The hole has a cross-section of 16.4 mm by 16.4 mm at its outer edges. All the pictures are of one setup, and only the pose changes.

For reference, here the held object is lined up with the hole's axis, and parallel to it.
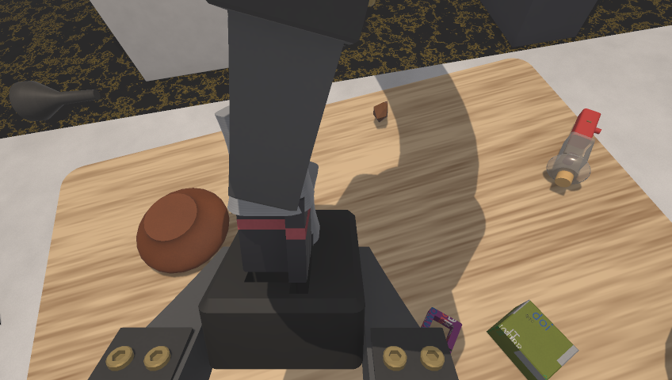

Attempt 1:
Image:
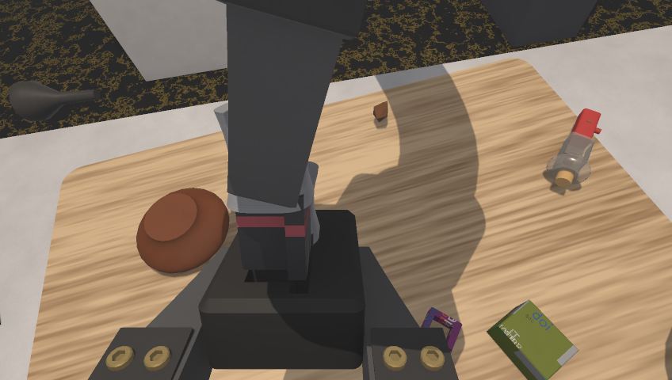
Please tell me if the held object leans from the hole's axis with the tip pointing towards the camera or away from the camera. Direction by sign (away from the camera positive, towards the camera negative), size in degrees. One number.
0.0
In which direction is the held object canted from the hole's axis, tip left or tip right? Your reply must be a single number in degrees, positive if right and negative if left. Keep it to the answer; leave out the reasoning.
0.0
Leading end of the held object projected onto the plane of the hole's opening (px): (278, 272)

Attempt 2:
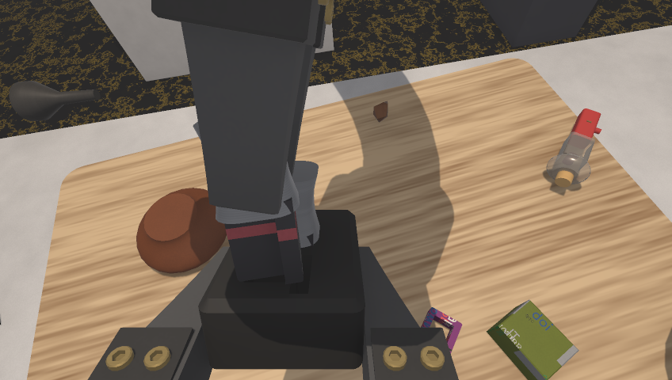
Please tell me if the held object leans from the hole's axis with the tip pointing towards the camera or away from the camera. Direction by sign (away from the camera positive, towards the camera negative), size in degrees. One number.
-1.8
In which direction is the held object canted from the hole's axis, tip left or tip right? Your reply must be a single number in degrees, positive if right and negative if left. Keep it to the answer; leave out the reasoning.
4.7
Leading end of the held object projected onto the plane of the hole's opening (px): (271, 272)

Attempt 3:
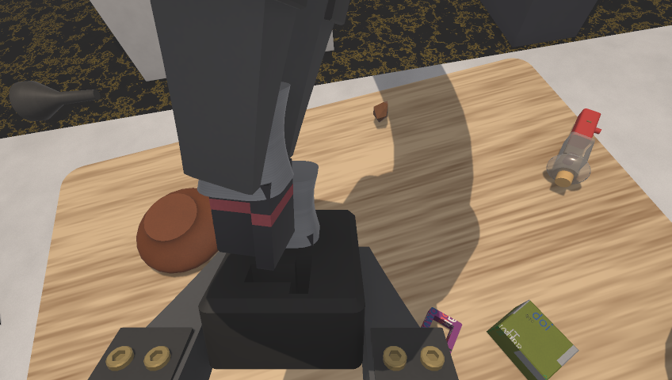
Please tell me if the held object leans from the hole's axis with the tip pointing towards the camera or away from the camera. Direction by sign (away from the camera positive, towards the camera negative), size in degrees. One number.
3.4
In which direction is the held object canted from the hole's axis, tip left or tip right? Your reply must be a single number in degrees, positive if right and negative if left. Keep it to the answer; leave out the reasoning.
-0.3
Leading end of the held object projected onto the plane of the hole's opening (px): (257, 272)

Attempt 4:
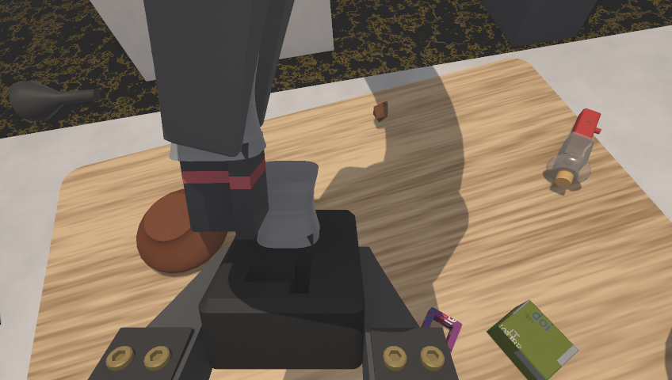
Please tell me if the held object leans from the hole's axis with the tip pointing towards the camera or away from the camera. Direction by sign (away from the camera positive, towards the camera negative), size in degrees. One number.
-3.5
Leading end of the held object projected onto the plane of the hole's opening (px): (236, 272)

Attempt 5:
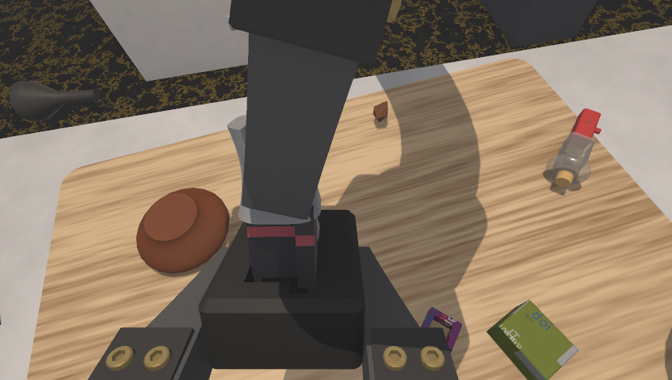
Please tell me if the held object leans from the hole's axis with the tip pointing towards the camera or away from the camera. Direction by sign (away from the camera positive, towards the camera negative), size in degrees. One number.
0.0
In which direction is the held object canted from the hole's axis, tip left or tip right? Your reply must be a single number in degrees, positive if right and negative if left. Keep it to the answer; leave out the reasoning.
0.0
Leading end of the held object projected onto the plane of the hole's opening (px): (286, 269)

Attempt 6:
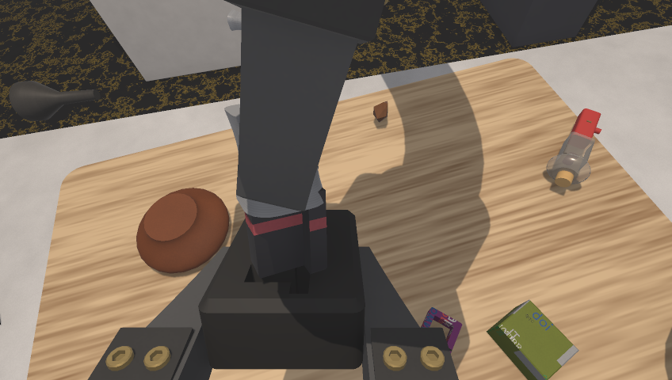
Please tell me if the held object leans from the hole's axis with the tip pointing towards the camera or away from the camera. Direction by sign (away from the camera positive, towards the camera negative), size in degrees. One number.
0.3
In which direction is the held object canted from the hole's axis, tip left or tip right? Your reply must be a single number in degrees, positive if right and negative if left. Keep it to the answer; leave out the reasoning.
0.6
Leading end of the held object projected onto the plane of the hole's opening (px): (286, 271)

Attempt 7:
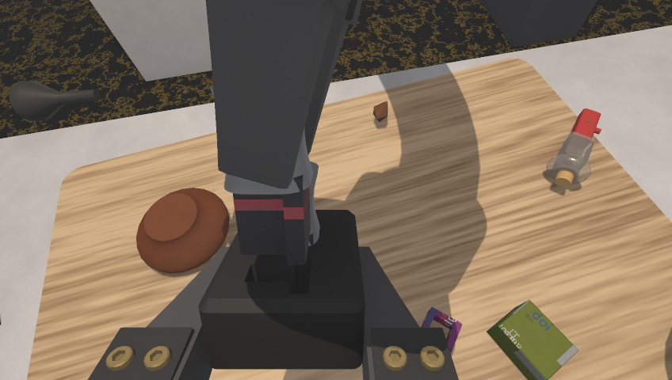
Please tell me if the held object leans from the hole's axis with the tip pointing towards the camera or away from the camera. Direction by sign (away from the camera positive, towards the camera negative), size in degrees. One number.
0.0
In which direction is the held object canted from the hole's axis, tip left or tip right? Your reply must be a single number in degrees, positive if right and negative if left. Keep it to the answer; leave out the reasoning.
0.1
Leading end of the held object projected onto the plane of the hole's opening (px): (278, 272)
